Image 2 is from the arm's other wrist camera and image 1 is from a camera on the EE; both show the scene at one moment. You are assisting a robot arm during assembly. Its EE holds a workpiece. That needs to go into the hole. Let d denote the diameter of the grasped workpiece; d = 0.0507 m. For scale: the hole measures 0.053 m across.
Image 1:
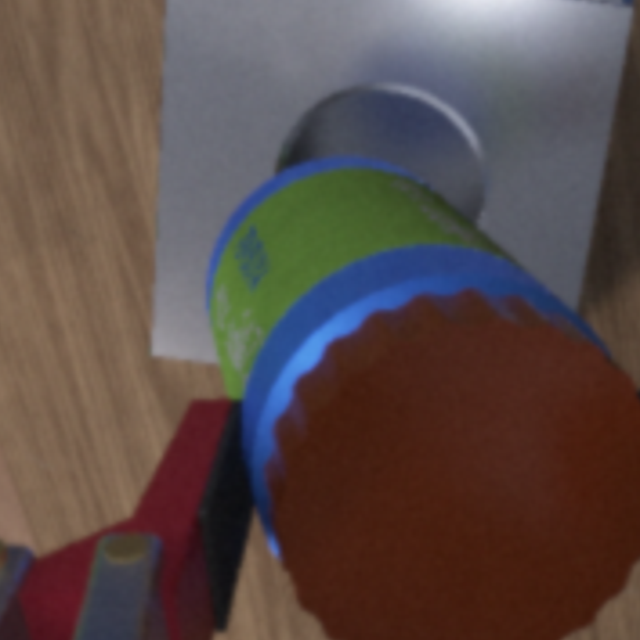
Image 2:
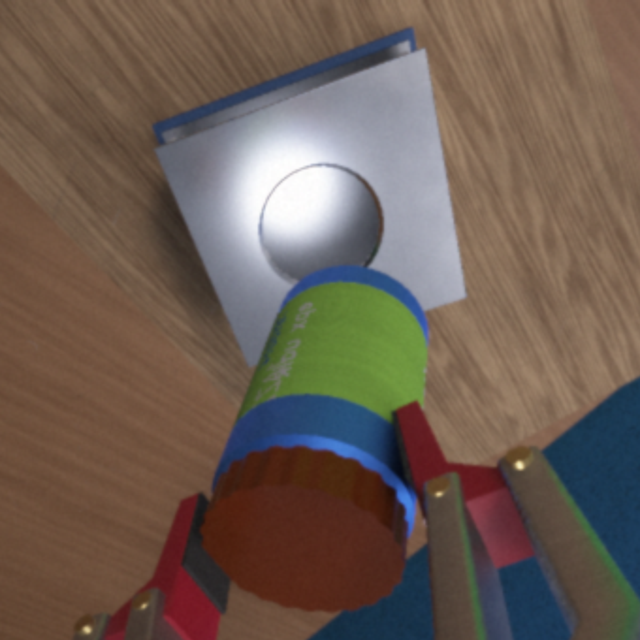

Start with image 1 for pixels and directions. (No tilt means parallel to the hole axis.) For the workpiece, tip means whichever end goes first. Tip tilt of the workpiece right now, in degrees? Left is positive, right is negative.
+17°
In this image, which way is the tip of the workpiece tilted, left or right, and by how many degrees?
Left, 17 degrees
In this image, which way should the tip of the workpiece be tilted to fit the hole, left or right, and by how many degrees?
Right, 17 degrees
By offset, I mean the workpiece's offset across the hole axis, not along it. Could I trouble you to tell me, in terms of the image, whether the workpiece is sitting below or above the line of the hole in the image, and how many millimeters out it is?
Above, 3.1 mm
